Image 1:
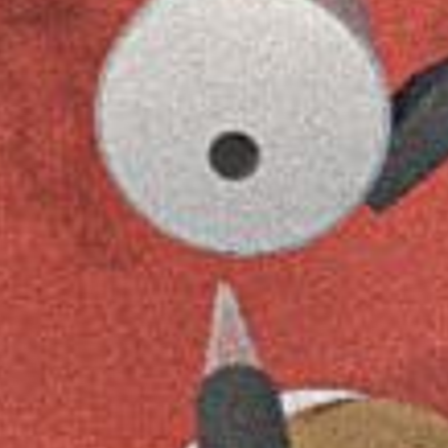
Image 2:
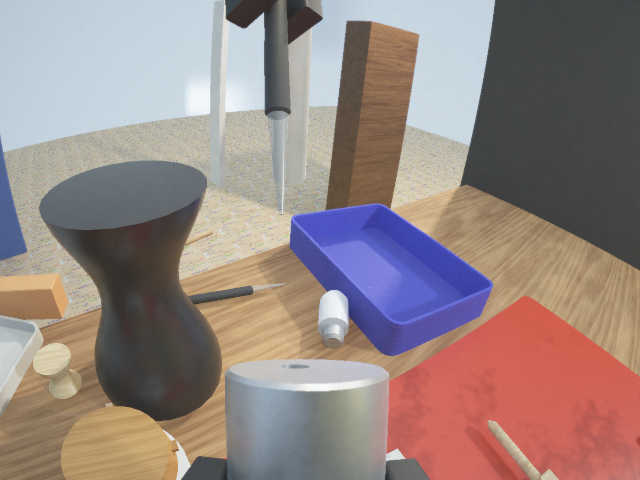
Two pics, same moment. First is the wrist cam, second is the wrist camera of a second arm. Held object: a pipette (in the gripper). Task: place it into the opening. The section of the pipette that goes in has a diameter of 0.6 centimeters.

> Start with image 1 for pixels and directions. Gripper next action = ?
Tilt the pipette's rear end 6 degrees left, pivoting on its tip. Shift the pipette 1.9 mm left and 4.6 mm to the near side. Then slide it straight in.
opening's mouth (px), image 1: [234, 156]
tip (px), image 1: [223, 289]
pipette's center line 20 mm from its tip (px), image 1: [232, 361]
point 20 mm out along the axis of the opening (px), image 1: [224, 197]
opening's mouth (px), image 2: [295, 366]
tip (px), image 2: [281, 214]
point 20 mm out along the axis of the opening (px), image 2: [296, 284]
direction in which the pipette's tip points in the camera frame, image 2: [0.06, 0.99, -0.12]
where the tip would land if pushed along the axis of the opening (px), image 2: [278, 364]
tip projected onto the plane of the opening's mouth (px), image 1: [241, 192]

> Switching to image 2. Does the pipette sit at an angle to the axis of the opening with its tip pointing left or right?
right

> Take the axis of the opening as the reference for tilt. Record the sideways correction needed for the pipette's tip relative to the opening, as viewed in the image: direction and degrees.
Left, 4°
